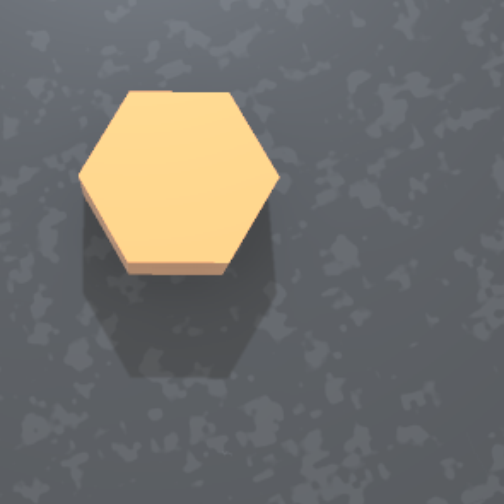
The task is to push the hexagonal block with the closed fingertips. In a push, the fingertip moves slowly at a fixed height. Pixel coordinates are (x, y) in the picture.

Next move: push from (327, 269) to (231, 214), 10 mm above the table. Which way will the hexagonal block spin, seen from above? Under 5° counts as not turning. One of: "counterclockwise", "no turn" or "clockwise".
no turn
